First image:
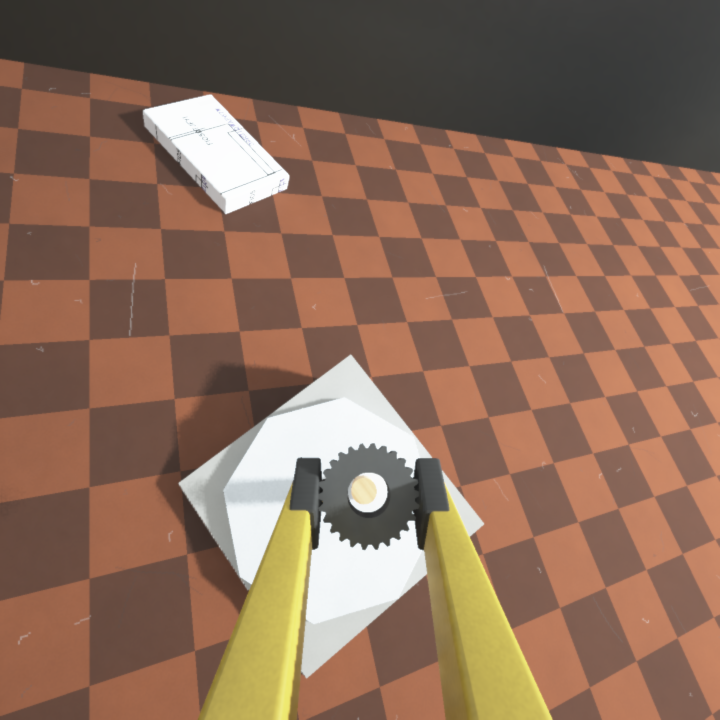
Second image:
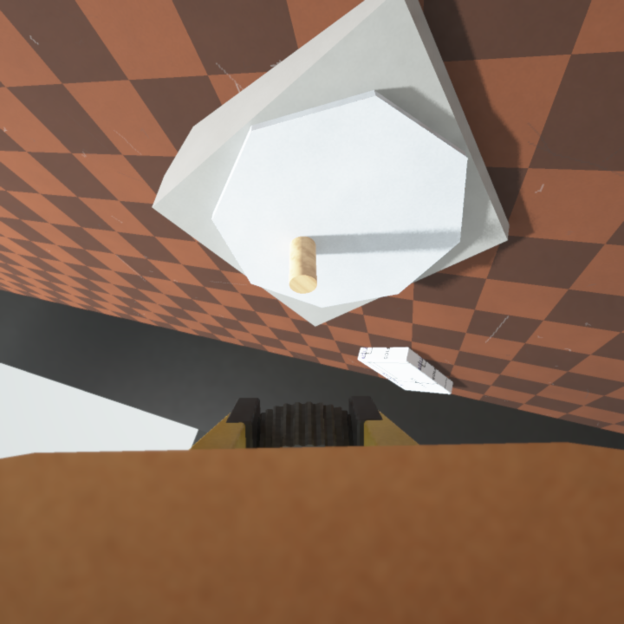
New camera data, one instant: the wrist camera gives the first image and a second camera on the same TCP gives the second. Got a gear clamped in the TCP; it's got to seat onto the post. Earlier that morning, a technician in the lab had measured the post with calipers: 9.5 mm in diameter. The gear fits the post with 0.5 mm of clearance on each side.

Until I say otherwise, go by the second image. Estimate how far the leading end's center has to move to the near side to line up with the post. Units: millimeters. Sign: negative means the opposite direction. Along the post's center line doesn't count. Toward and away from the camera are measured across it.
3.9

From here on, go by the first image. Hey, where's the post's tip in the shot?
[364, 491]

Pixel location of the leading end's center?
[367, 491]

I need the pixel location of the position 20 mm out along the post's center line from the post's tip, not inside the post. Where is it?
[365, 496]

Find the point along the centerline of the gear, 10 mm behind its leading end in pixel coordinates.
[368, 495]

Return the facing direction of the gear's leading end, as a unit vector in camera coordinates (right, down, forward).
[-0.01, 0.22, 0.98]

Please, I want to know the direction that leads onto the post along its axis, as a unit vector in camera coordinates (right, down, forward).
[-0.01, 0.22, 0.98]

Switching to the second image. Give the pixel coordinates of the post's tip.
[303, 284]

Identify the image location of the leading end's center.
[304, 420]

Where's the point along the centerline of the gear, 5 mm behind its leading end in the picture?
[305, 438]

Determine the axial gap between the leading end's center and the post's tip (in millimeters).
44.9

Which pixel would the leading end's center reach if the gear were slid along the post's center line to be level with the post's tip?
[303, 292]

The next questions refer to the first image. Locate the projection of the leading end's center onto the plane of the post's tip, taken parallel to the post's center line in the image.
[364, 480]

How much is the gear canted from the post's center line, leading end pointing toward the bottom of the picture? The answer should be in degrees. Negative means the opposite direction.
0
